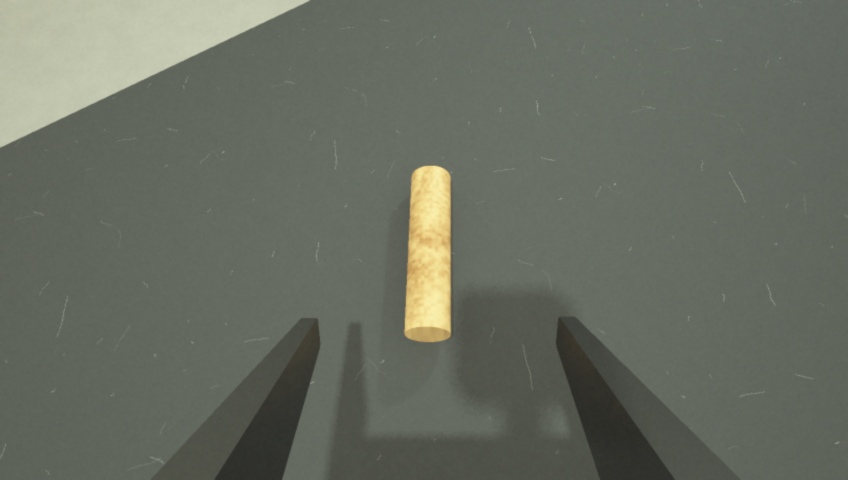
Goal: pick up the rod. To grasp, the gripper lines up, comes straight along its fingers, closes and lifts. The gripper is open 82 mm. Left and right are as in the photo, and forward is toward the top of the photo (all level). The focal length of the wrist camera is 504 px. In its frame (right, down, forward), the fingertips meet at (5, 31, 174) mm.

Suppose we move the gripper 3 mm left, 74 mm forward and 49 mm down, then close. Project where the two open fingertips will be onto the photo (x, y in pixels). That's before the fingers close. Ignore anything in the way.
(348, 223) and (510, 222)

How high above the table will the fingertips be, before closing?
13 mm

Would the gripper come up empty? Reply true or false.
false

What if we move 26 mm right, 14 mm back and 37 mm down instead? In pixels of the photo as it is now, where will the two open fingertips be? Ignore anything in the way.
(400, 396) and (608, 395)

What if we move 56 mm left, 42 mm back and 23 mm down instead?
(159, 471) and (395, 471)
